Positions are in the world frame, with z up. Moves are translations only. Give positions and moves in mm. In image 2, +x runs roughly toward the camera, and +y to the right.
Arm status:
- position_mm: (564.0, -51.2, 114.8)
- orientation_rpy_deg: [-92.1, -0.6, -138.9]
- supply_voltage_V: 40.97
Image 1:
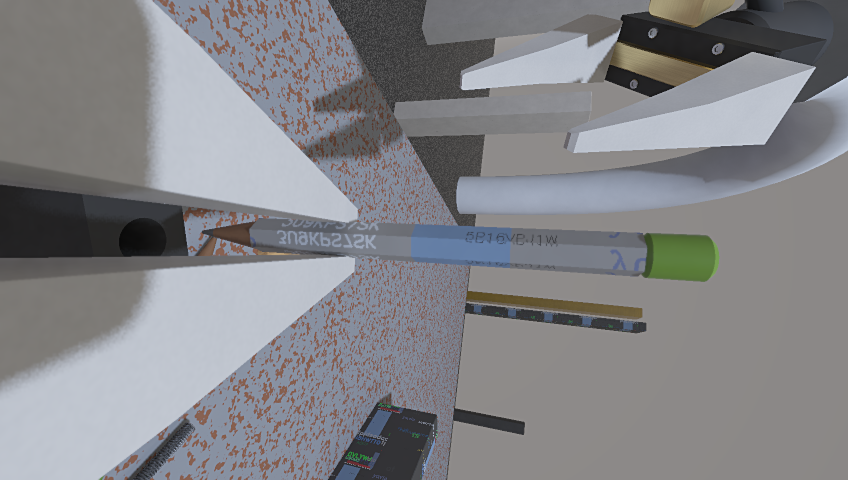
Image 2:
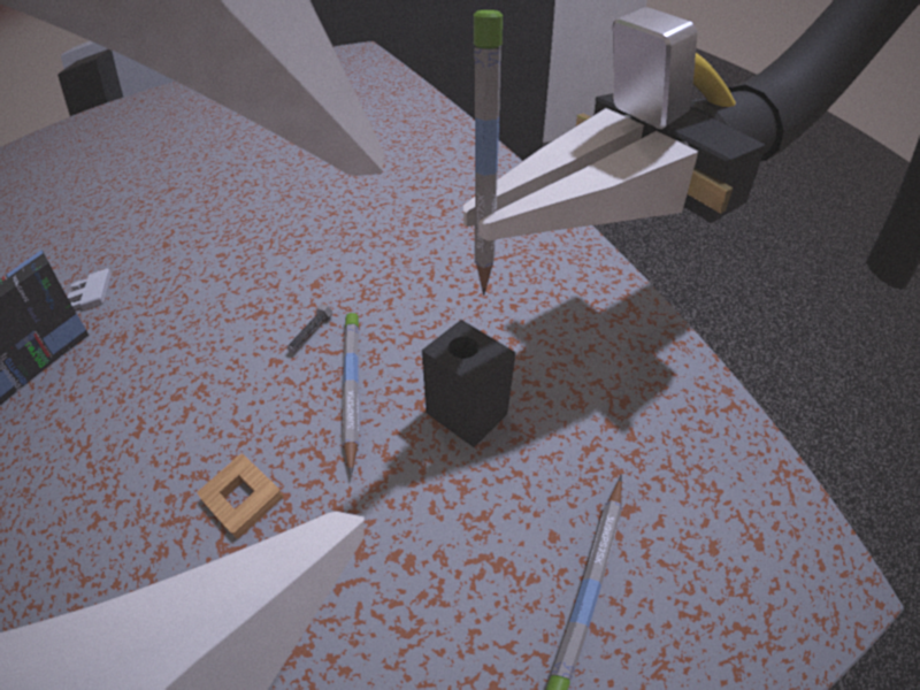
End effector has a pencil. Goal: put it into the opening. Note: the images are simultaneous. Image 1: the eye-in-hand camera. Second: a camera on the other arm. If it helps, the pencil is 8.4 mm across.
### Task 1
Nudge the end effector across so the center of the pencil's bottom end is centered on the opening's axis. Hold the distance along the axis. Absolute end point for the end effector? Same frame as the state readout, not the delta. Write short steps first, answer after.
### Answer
Now at (564.0, -51.2, 114.8)
Move by (1.6, -7.9, 0.0)
x: 564.0 + 1.6 = 565.6
y: -51.2 - 7.9 = -59.1
z: 114.8 + 0.0 = 114.8
Answer: (565.6, -59.1, 114.8)

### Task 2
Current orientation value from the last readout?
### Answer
[-92.1, -0.6, -138.9]
